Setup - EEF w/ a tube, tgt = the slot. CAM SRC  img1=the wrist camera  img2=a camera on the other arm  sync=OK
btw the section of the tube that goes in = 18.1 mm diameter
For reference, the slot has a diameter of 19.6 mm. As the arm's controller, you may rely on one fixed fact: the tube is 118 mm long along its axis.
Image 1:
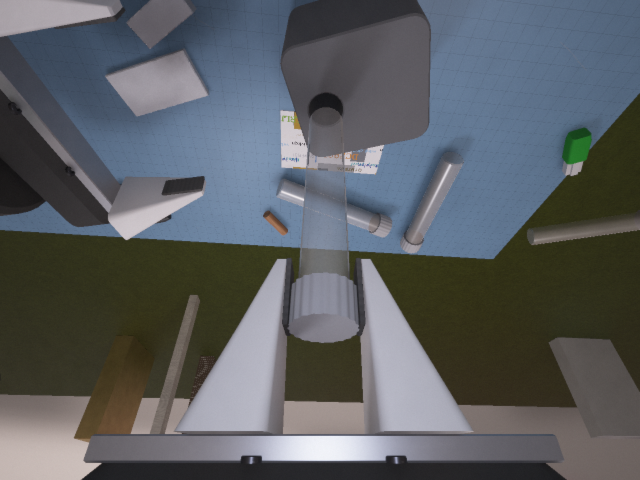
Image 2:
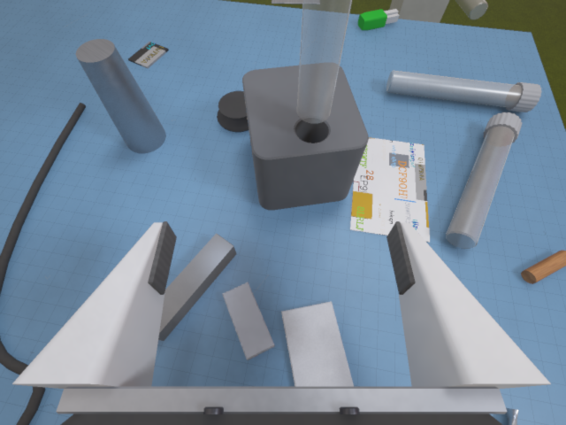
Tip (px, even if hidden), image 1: (326, 122)
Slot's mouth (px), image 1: (325, 110)
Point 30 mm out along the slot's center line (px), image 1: (326, 141)
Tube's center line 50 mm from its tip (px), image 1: (325, 183)
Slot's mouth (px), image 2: (312, 129)
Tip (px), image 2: (313, 112)
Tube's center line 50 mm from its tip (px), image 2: (325, 17)
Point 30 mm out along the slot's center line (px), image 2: (317, 85)
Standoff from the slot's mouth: 1.28 cm
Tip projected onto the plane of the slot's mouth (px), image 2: (311, 129)
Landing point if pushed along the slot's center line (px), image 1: (325, 109)
